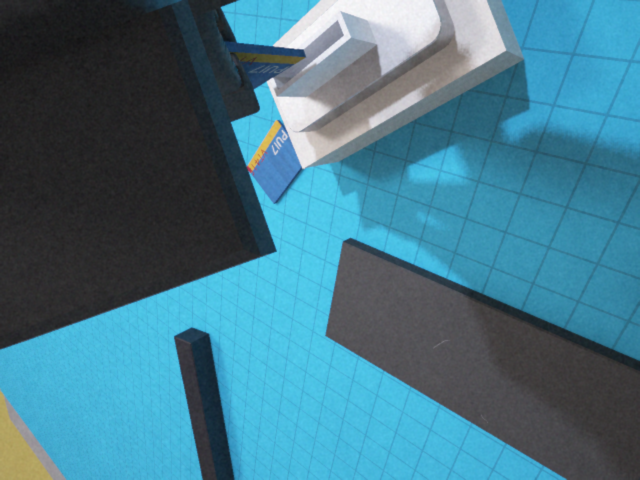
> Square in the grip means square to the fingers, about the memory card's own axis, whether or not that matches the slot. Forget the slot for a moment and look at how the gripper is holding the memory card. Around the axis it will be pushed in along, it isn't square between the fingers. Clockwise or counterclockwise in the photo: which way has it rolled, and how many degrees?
clockwise, 6 degrees

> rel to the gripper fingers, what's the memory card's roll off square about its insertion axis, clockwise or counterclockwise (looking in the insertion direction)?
clockwise

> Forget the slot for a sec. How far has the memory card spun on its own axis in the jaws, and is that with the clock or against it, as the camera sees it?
6 degrees with the clock

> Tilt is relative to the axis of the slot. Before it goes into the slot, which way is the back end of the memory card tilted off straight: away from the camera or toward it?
The back end is tilted 2° toward the camera.

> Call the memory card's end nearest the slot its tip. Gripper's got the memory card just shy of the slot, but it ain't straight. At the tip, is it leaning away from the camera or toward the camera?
Away

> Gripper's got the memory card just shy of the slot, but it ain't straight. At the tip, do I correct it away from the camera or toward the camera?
Toward

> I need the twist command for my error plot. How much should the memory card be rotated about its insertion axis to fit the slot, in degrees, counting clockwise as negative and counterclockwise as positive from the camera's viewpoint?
7°

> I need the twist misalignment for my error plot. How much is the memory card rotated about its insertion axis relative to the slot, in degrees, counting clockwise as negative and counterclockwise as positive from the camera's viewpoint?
-7°

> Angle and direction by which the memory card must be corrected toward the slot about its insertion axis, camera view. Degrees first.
7° counterclockwise

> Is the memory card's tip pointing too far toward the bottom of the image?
No

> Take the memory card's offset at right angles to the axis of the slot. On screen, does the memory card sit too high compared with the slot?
No

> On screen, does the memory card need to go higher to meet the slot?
Yes

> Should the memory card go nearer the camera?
Yes

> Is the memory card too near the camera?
No

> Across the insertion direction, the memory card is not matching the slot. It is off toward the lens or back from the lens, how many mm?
Back from the lens, 7.3 mm.
